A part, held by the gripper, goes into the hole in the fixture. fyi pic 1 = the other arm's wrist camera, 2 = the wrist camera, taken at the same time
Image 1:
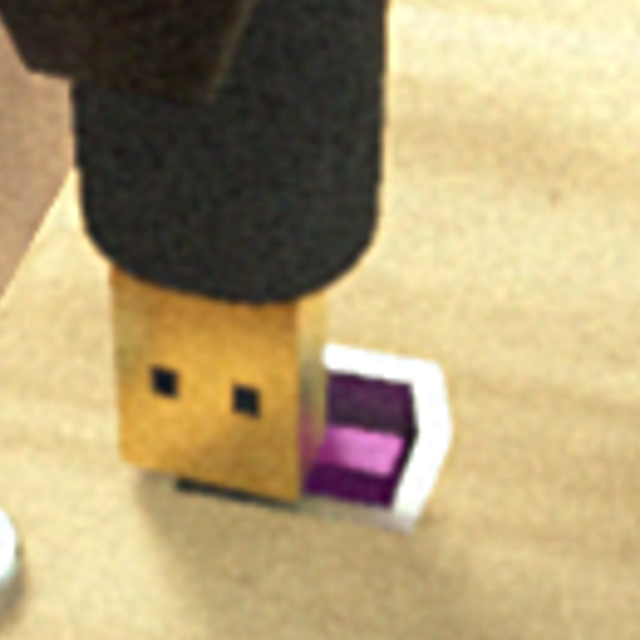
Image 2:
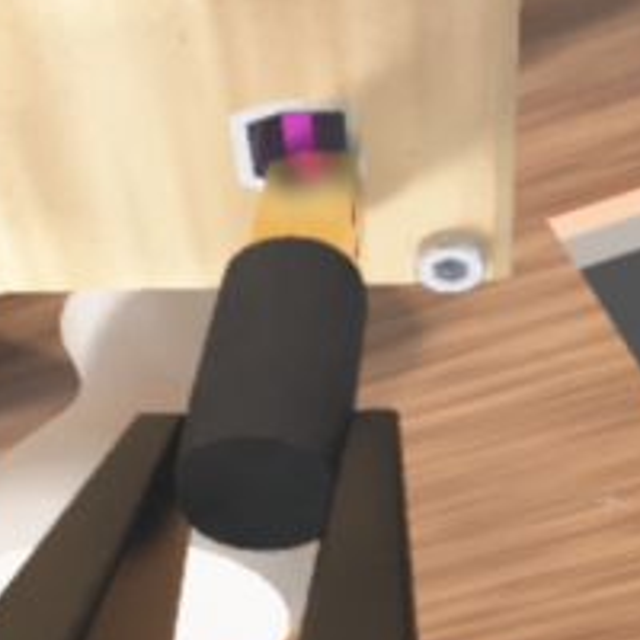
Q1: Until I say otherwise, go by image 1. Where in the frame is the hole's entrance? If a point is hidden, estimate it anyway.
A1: (325, 431)
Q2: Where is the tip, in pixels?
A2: (233, 428)
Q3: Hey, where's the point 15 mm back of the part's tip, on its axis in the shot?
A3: (229, 162)
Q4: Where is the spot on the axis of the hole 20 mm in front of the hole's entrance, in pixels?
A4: (286, 68)
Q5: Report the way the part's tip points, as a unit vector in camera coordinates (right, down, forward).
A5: [-0.05, 0.63, 0.77]
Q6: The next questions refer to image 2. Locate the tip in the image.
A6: (317, 187)
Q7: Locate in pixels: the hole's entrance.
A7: (298, 149)
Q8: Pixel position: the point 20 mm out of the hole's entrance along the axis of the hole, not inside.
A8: (270, 351)
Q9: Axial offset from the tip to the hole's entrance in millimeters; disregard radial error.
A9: 0.5 mm
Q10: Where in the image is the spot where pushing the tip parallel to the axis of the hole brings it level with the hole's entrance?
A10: (318, 183)
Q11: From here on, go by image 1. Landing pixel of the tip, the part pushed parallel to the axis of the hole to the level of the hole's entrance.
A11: (234, 436)
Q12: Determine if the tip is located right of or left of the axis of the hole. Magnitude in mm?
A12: left, 4.0 mm
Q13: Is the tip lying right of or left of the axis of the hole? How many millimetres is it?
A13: left, 4.0 mm
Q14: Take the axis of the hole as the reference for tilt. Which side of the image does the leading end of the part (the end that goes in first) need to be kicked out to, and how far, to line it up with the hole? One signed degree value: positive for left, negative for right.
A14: -5°
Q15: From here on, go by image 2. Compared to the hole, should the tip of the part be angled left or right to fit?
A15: Left.
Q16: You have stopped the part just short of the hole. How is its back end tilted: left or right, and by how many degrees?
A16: Left, 3°
